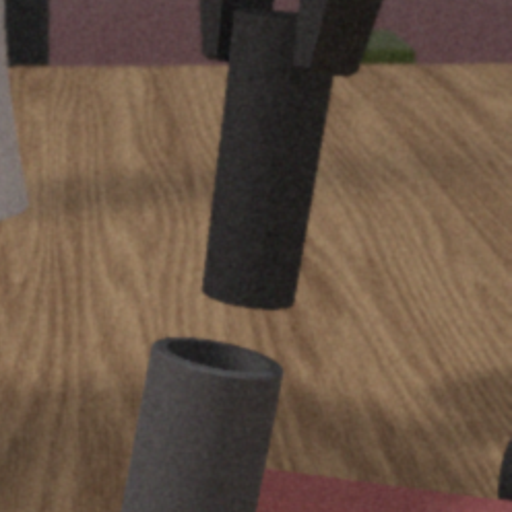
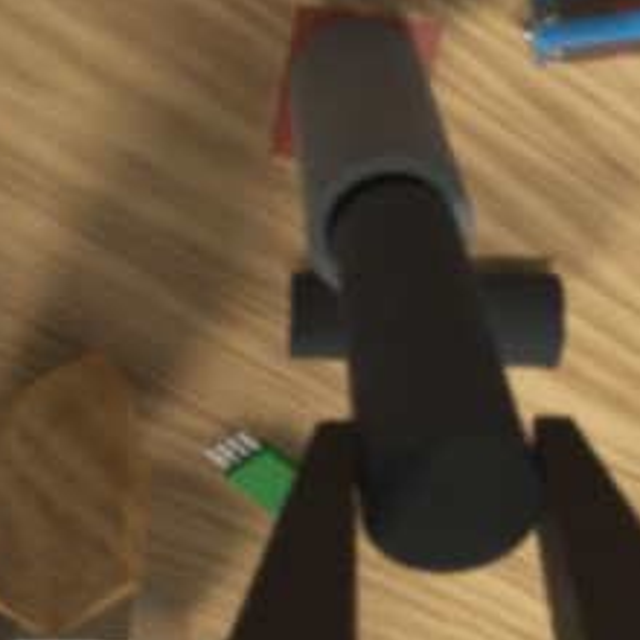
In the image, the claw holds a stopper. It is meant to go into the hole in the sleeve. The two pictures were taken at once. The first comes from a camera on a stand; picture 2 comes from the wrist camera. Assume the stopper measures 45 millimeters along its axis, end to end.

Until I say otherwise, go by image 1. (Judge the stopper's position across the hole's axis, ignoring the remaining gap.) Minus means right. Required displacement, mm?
2.8 mm
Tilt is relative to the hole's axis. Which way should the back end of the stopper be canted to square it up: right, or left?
It should be canted right.
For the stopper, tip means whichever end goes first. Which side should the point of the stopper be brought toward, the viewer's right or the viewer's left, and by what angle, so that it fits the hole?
The viewer's left, 2°
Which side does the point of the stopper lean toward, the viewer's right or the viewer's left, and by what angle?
The viewer's right, 2°
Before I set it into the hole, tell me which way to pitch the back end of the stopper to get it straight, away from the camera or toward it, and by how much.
Away from the camera by 2°
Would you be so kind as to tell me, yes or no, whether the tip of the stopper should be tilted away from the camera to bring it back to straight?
No
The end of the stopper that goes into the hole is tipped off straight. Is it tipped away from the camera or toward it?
away
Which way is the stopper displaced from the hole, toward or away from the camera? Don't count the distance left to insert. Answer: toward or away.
away
